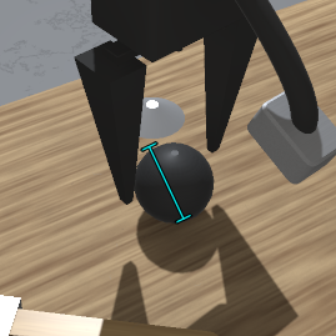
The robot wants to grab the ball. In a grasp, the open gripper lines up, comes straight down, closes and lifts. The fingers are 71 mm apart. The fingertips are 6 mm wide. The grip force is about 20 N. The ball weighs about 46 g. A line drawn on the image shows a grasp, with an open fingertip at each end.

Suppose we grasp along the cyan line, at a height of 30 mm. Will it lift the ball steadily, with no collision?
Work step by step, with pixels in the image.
Open fingertips: (149, 146) and (183, 218)
Way in: clear.
The fingers overlap it by 22 mm from their tips.
Width at the pads: 50 mm
Once gripped, the pads press on it about 15° from head-on.
Weight: about 46 g
Center of mass: (173, 182), 6 mm horizontally from the middle of where it's gripped
The pads can hold that.
Answer: Yes.
